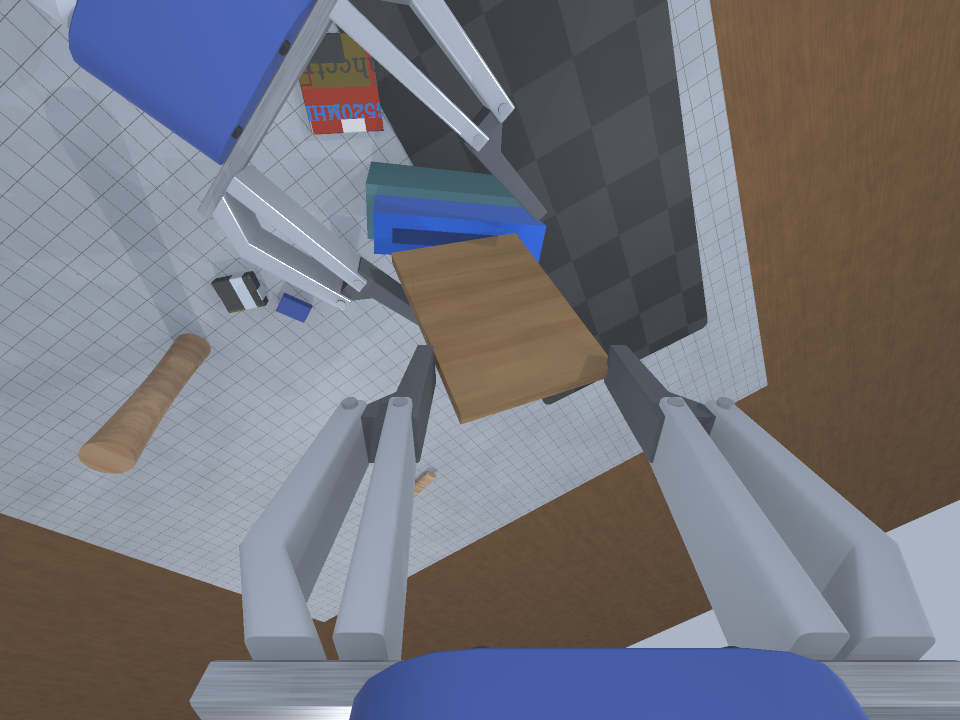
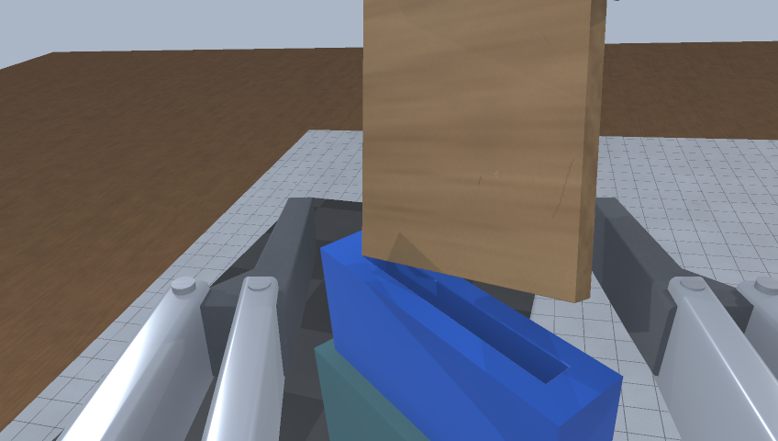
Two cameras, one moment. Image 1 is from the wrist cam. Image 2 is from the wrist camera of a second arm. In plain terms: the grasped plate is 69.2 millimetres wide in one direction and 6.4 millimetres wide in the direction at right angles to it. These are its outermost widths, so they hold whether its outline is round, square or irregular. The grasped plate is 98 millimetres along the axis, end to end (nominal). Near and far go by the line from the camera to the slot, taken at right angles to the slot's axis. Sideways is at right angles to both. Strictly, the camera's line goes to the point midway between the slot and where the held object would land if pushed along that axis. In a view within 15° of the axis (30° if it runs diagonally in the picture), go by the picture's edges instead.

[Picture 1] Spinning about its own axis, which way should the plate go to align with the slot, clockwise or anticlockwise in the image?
It should go clockwise.
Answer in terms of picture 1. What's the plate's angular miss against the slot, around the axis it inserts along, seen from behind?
7 degrees counterclockwise
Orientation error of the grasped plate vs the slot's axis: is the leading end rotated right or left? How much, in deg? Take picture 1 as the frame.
Left, 5°
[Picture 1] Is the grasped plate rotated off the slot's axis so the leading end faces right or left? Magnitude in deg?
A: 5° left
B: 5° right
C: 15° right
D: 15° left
A
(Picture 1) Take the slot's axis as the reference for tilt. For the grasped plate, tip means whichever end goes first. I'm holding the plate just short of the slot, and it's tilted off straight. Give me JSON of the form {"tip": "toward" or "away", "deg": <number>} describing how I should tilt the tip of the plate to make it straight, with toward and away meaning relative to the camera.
{"tip": "away", "deg": 22}
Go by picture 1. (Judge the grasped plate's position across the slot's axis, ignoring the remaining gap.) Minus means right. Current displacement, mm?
2.5 mm
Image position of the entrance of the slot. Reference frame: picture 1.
[458, 240]
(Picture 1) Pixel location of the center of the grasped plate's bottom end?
[456, 247]
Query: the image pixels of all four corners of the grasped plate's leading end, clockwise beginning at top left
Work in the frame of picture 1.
[391, 252], [515, 232], [513, 242], [392, 263]
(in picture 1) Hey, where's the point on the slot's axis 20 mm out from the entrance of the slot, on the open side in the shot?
[464, 252]
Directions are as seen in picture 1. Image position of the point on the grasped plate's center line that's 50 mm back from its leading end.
[494, 312]
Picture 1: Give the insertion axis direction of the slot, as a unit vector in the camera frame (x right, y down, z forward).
[-0.19, -0.56, 0.80]
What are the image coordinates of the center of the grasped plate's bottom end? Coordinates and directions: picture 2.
[458, 273]
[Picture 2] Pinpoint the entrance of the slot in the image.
[450, 303]
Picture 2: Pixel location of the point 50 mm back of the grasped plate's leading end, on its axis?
[463, 74]
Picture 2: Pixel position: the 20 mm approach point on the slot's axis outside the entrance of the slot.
[449, 239]
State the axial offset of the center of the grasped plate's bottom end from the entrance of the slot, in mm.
10.5 mm
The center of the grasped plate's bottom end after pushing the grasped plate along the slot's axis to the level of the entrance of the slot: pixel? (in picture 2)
[458, 306]
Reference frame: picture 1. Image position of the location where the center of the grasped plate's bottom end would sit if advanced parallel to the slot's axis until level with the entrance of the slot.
[453, 241]
